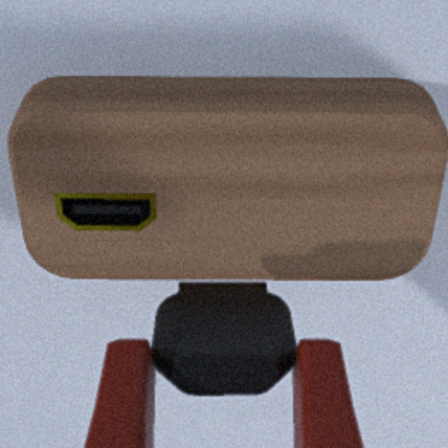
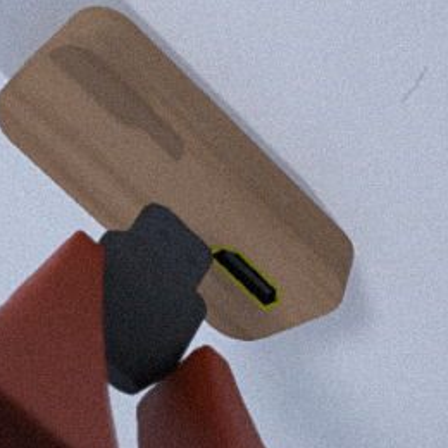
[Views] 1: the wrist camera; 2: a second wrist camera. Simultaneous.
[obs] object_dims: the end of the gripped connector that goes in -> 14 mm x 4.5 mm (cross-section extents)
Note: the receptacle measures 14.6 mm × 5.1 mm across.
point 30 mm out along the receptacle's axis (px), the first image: (83, 322)
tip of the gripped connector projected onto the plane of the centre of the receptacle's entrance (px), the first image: (222, 256)
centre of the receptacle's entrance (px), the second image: (247, 276)
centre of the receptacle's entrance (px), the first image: (106, 212)
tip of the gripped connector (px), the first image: (222, 294)

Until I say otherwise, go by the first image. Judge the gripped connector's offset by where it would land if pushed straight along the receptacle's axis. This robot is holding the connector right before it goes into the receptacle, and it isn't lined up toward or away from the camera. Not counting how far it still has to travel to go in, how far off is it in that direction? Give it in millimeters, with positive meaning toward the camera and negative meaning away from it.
-5.8 mm

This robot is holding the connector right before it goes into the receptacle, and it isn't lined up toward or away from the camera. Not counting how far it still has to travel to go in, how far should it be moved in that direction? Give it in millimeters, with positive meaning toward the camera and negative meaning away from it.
+5.8 mm
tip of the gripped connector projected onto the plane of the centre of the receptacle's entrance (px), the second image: (204, 187)
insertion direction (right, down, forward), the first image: [0.00, -0.67, 0.74]

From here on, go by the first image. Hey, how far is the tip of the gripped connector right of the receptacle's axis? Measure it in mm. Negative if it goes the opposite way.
20.0

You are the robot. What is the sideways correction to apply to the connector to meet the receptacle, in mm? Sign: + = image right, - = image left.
-20.0 mm
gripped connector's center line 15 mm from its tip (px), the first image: (223, 336)
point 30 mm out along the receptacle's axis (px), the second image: (194, 412)
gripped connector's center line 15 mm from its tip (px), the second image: (137, 302)

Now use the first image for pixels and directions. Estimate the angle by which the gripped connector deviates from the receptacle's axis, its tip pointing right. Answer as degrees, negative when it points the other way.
1

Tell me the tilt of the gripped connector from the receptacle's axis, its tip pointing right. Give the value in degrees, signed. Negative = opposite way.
1

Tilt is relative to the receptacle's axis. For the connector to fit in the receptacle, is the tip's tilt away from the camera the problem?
Yes

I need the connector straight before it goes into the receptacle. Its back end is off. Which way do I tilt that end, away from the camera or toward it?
Away from the camera.
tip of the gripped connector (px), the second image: (182, 231)
